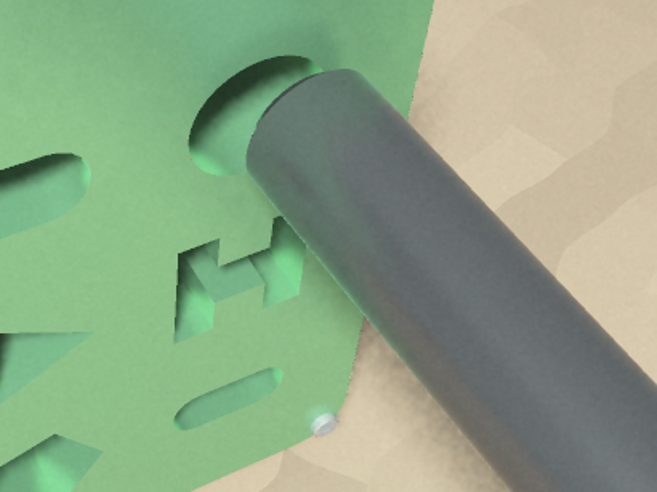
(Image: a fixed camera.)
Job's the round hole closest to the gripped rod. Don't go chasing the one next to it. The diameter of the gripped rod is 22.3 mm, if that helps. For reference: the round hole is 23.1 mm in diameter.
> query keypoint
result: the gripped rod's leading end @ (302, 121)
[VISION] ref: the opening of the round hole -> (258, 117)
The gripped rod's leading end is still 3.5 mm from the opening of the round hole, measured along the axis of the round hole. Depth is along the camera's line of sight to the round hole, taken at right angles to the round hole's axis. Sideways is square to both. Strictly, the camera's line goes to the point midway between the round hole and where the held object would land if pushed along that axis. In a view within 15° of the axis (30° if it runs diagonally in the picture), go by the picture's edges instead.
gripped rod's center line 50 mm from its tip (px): (520, 367)
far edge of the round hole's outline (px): (286, 152)
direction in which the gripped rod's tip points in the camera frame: [-0.54, -0.66, 0.52]
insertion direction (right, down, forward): [-0.48, -0.69, 0.55]
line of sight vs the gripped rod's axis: 57°
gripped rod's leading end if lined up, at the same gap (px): (270, 133)
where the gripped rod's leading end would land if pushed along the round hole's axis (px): (290, 105)
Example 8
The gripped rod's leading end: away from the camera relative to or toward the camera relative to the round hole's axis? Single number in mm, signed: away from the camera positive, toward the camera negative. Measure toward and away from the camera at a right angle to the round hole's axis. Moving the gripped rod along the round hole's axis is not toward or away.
2.5
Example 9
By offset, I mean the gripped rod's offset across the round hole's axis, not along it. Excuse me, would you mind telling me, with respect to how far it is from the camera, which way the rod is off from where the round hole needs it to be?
Too far from the camera
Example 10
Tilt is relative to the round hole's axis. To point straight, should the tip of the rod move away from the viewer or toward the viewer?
away
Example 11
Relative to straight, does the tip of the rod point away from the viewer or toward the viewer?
toward
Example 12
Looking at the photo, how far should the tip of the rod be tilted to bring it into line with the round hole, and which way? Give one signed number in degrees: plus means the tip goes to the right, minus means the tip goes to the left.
3°
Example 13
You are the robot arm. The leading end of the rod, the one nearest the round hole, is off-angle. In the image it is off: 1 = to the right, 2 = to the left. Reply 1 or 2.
2
